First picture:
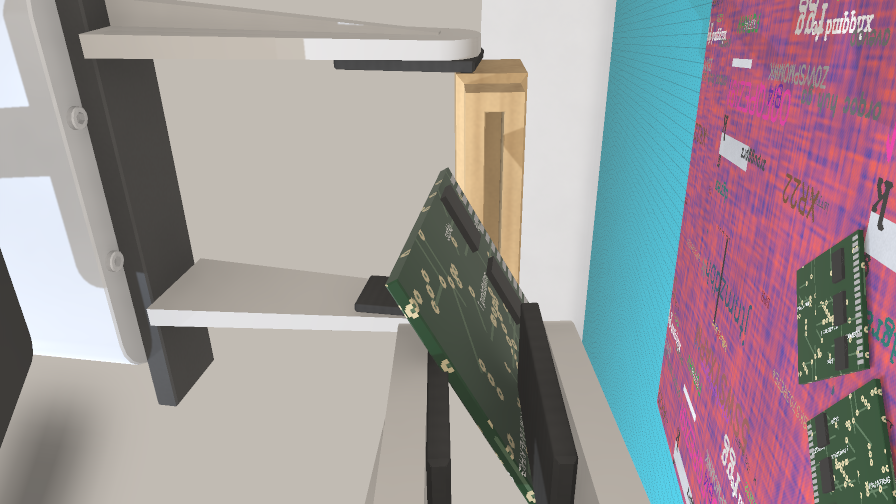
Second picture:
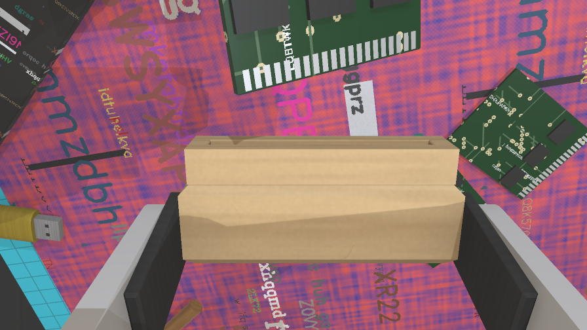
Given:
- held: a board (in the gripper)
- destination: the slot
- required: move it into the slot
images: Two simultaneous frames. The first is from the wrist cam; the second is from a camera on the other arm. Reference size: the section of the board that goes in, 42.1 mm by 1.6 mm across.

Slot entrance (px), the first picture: (492, 221)
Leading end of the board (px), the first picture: (503, 267)
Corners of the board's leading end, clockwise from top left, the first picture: (441, 172), (448, 167), (560, 355), (553, 358)
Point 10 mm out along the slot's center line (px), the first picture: (496, 243)
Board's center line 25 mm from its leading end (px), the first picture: (498, 329)
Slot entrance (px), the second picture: (320, 142)
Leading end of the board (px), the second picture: (336, 69)
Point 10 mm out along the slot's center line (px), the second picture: (321, 91)
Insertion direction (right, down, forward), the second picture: [0.00, 0.96, 0.30]
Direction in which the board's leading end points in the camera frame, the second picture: [0.11, 0.91, 0.41]
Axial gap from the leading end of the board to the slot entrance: 14.0 mm
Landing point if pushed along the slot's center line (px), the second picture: (334, 140)
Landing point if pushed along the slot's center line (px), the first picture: (497, 234)
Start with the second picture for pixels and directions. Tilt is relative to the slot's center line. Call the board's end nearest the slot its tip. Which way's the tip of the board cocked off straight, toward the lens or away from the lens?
Away
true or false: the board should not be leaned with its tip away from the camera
true
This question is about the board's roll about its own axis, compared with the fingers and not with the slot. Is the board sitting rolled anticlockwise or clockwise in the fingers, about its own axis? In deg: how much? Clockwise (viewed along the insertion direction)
Anticlockwise, 30.1°
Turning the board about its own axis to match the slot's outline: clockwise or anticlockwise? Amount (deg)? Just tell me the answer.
Clockwise, 30.5°
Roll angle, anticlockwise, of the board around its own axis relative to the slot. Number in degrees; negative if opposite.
30.5
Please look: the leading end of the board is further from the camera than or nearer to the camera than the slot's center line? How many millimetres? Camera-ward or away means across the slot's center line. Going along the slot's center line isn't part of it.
Further, 1.1 mm
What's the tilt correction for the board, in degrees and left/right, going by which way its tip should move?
5.9° left
